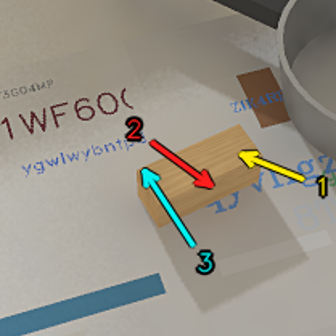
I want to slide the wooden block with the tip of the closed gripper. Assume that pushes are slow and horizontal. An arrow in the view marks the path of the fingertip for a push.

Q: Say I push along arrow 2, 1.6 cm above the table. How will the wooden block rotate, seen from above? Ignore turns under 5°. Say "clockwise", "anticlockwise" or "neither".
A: anticlockwise
